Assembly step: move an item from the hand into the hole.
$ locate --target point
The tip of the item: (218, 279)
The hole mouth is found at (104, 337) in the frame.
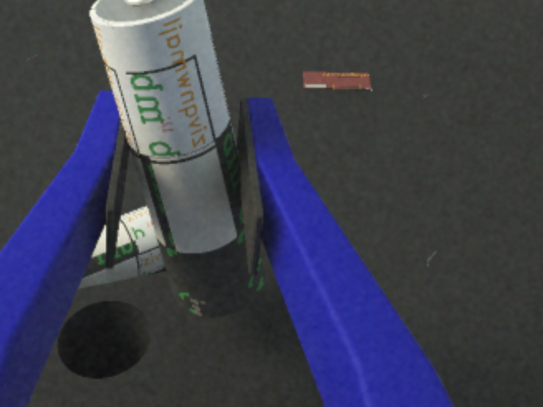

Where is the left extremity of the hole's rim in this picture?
(57, 342)
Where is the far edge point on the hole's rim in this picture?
(104, 301)
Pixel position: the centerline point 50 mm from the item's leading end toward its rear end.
(168, 89)
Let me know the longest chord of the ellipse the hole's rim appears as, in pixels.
96 px
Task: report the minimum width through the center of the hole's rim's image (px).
75 px
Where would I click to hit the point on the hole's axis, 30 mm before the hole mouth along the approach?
(90, 231)
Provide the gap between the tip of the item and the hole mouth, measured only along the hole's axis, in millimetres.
14.0 mm
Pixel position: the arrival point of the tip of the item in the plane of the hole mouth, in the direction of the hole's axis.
(220, 326)
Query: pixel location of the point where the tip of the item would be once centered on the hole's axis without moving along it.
(98, 290)
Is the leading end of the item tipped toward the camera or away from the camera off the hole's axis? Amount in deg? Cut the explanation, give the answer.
away, 1°
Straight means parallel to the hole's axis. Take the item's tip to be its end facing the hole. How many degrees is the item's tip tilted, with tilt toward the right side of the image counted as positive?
9°
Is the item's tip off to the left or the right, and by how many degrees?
The right, 9°
